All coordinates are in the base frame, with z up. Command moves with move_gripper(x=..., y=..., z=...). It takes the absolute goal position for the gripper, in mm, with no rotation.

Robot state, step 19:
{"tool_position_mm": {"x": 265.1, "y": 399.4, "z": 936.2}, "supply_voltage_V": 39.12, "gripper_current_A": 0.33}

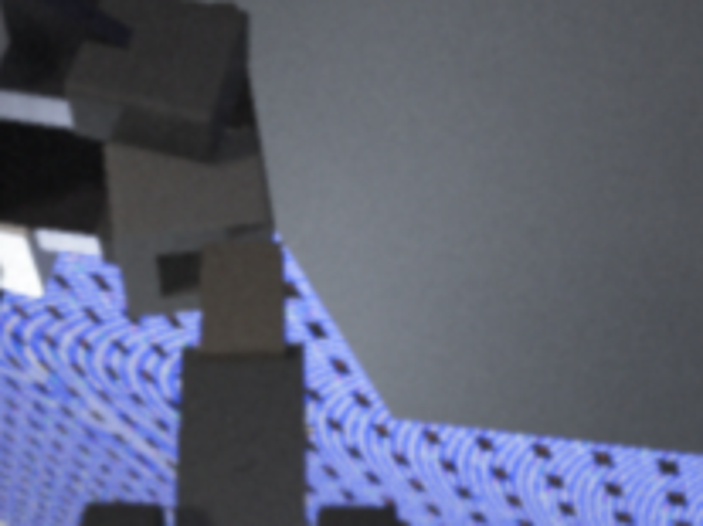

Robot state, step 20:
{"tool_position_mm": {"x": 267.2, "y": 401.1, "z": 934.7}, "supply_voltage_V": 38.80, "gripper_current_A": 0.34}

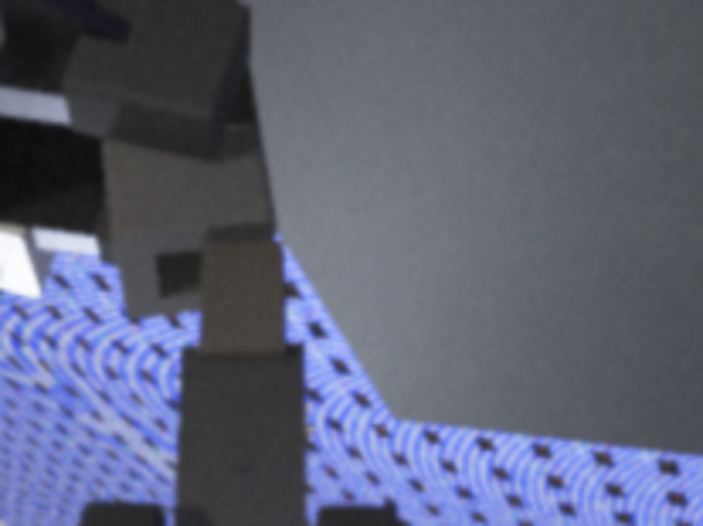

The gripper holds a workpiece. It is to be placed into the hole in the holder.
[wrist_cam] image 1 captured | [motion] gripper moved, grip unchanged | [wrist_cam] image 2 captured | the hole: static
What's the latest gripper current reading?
0.34 A
